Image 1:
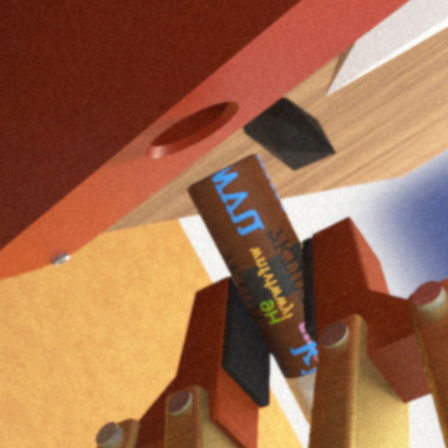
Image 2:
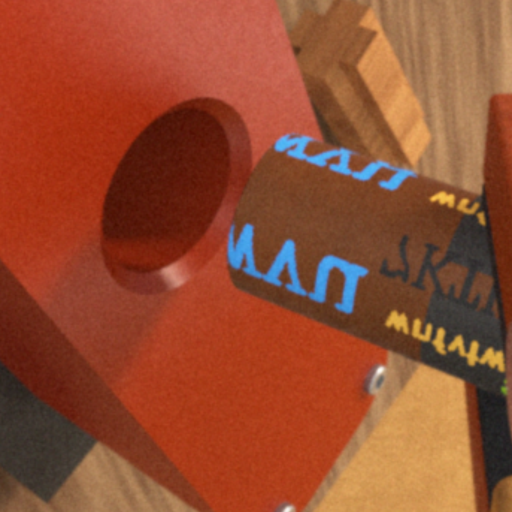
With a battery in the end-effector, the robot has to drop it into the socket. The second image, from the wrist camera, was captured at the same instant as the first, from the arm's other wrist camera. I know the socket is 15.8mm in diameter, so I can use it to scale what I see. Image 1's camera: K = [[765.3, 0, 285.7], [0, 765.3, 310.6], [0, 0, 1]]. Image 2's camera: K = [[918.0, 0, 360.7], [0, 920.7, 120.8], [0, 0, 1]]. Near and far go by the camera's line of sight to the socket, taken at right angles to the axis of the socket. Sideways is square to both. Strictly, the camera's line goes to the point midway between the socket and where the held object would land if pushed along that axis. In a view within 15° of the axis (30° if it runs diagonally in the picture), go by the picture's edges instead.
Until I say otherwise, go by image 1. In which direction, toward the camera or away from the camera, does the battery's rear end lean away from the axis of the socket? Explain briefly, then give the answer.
If it were straight, the battery would be seen about 79° from end-on
It's seen about 90° from end-on
Its rear end leans 90 - 79 = 11° away from the camera, so its tip points toward the camera
Answer: away
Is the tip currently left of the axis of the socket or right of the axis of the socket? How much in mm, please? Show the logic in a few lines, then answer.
Tip at x=220, y=169, socket at x=192, y=130
Gap along the axis ≈ 8.0 mm
Pushed straight in, it lands at x=199, y=130
Its miss has a component of 5.6 px right
Scale that way ≈ 5.62 px/mm
Offset = 5.6 / 5.62 = 1.0 mm
Answer: right, 1.0 mm
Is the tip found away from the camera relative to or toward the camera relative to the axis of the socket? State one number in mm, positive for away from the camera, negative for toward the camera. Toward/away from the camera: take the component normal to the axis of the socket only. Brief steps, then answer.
Image 1: tip at x=220, y=169, socket at x=192, y=130
Image 2: tip at x=268, y=210, socket at x=182, y=197
Let g be the gap along the axis, d the offset away from image 1's camera, and s the offset to the right in image 1
s ≈ 1.0 mm
In image 1 it looks 8.3 mm out along the axis: 0.97 g + 0.26 d = 8.3
In image 2 it looks -2.1 mm across the axis (down is positive): -0.57 d - 0.82 s = -2.1
Solving: g = 8.0 mm, d = 2.2 mm
Answer: +2.2
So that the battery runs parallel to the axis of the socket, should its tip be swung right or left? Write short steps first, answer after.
Tip at x=220, y=169
30 mm back along its center line: x=294, y=316
If it were straight, that would be at x=301, y=316
The difference has a component of 5.3 px left
At about 5.46 px/mm, that's 5.3 / 5.46 = 1.0 mm
Its rear end leans asin(1.0 / 30) = 2° that way, so its tip points right
Answer: left
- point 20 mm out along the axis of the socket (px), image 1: x=247, y=229
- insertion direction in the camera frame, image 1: [-0.48, -0.88, 0.00]
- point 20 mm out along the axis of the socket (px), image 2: x=363, y=285
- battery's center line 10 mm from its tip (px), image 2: x=372, y=249
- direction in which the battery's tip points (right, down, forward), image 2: [-0.90, -0.29, 0.33]
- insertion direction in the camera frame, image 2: [-0.81, -0.30, 0.50]
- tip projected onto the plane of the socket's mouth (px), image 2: x=201, y=179
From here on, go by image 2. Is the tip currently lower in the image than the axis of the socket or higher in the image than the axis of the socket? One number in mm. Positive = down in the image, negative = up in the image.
-2.1
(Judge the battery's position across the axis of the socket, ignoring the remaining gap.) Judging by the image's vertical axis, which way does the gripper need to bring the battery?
Down
